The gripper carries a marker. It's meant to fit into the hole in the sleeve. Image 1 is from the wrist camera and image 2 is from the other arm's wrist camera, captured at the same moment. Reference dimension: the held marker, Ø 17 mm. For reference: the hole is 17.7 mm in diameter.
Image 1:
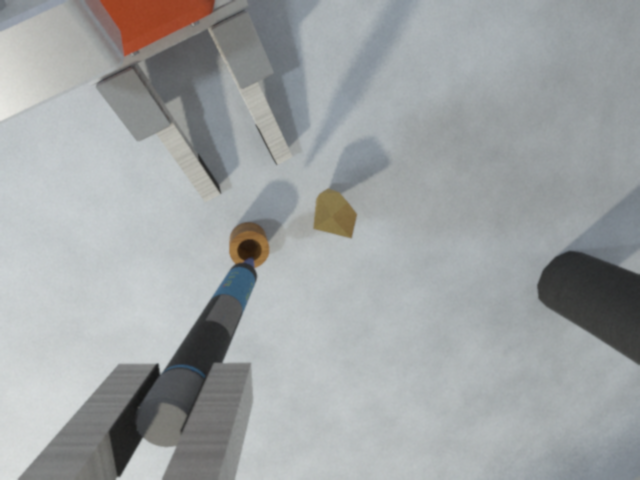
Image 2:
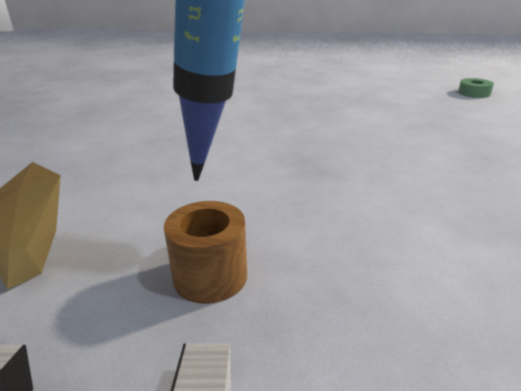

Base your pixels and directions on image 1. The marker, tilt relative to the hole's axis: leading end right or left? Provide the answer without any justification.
Right

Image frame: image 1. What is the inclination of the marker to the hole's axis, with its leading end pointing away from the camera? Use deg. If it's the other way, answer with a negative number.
3.7
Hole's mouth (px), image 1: [249, 250]
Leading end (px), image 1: [252, 258]
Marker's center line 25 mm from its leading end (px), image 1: [245, 271]
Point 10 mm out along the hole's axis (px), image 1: [250, 255]
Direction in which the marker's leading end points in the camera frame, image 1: [-0.01, -0.26, 0.97]
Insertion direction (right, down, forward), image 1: [-0.23, -0.30, 0.93]
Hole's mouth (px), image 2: [204, 222]
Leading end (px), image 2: [196, 179]
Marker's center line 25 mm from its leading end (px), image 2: [201, 112]
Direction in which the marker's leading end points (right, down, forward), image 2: [-0.16, 0.77, 0.62]
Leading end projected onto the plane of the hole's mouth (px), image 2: [201, 222]
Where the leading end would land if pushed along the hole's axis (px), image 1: [251, 249]

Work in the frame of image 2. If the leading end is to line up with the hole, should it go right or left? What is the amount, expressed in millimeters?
1.3 mm right
